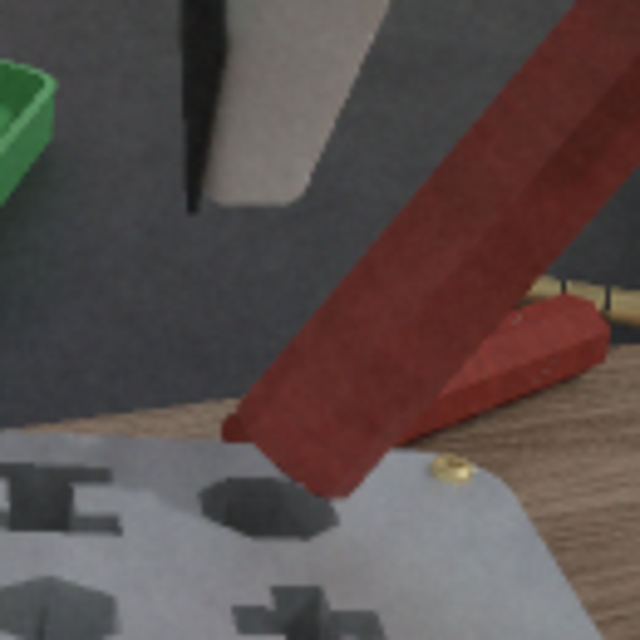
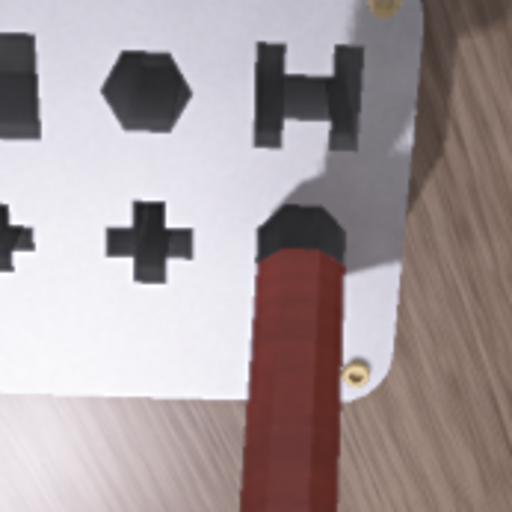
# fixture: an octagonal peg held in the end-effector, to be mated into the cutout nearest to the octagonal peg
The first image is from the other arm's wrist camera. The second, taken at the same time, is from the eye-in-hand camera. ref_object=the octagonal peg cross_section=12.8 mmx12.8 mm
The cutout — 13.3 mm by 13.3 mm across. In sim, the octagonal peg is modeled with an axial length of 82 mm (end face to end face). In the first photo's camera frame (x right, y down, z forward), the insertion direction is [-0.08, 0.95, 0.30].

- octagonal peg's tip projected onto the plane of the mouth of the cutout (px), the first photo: (282, 508)
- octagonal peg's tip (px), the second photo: (300, 272)
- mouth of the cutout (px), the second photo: (300, 247)
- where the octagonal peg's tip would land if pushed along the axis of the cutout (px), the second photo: (300, 257)
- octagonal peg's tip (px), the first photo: (289, 455)
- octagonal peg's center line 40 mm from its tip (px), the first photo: (561, 136)
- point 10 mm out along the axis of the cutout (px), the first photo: (279, 413)
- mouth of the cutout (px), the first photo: (268, 507)
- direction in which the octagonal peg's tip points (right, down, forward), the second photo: [0.05, -0.90, 0.43]
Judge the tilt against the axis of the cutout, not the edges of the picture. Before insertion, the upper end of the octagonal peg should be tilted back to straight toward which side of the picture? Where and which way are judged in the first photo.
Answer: Left
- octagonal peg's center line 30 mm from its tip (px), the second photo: (291, 460)
